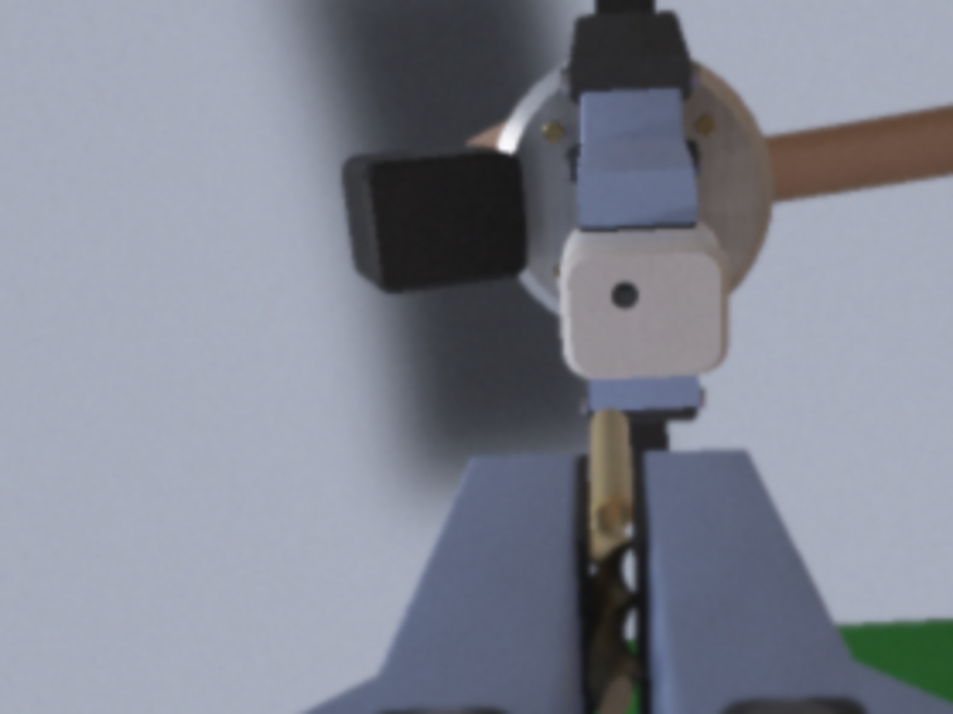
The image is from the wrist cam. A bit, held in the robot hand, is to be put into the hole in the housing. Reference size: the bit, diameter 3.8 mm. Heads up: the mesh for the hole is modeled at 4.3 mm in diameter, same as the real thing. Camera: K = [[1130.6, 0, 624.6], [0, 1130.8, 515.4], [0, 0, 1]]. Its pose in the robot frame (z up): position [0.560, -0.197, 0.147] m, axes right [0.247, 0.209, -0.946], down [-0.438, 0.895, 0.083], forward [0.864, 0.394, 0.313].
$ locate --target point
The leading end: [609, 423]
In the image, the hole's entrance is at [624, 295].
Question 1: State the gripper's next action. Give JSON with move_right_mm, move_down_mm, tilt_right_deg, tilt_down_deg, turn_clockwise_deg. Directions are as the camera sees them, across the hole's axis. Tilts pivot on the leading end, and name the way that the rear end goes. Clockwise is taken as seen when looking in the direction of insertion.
{"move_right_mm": 1.9, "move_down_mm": -0.1, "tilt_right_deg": -1, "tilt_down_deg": -1, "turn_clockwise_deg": 0}
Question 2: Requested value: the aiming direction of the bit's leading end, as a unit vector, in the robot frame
[0.96, -0.02, 0.27]
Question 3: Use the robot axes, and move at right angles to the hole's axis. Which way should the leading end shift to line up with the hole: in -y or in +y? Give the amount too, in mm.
+y, 0.3 mm
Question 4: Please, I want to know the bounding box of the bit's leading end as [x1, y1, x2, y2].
[591, 406, 627, 440]
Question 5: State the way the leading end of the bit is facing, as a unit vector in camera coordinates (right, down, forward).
[-0.02, -0.42, 0.91]
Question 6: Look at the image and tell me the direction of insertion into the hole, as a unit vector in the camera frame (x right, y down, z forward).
[-0.01, -0.40, 0.92]
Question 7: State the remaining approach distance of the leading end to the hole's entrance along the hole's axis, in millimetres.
Hard to tell from nearly end-on: probably 55 to 73 mm. A look from the side would settle it.
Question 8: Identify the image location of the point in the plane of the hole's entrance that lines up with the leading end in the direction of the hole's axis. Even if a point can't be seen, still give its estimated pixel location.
[612, 296]
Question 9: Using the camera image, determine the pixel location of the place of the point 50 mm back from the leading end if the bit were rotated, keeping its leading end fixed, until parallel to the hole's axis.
[604, 682]
